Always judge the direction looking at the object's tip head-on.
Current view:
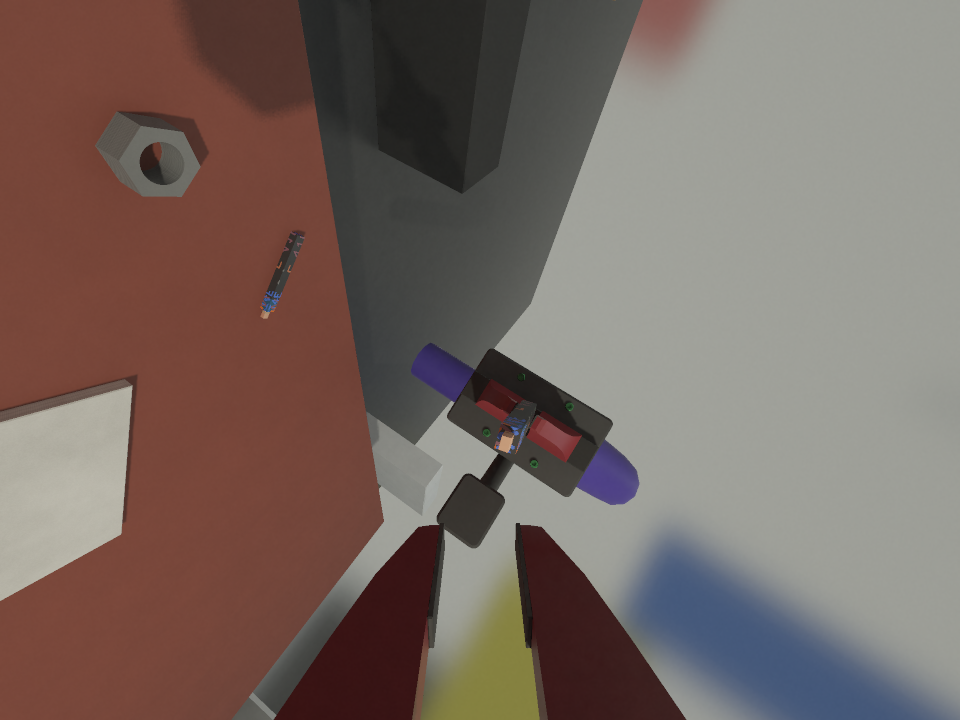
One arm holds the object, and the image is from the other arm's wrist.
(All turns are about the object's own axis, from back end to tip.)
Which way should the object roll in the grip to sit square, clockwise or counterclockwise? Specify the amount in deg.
15 degrees clockwise
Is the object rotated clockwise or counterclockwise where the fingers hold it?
Counterclockwise
